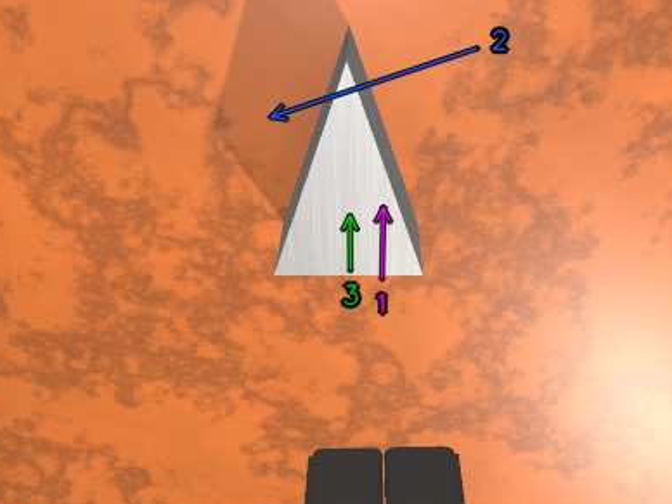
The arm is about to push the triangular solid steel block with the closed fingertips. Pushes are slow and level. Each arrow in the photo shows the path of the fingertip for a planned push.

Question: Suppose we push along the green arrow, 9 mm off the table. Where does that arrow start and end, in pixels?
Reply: From (350, 270) to (349, 215)

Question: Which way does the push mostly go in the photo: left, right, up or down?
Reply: up

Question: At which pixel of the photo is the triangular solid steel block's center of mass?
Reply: (349, 185)

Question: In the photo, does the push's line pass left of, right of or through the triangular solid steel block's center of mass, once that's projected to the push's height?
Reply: Through it

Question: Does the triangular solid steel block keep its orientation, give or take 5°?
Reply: Yes
